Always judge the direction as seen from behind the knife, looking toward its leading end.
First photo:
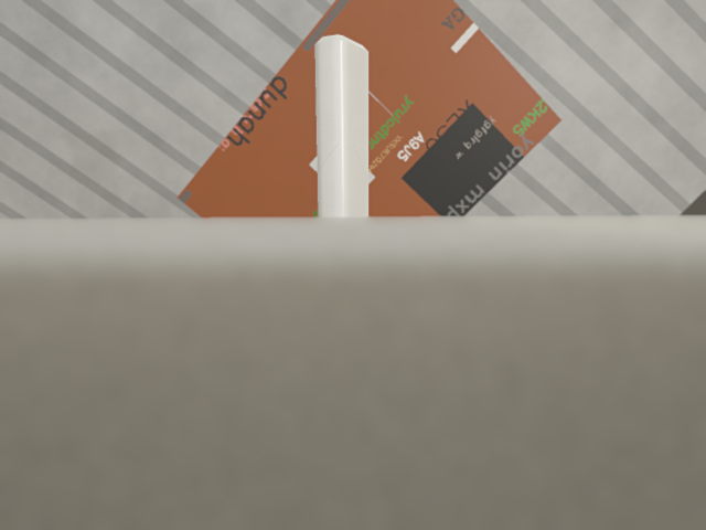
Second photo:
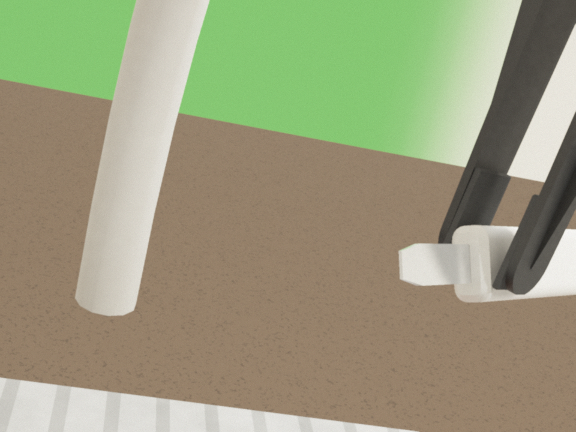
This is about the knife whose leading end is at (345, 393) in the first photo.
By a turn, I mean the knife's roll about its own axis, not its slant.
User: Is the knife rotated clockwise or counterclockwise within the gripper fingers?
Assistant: clockwise
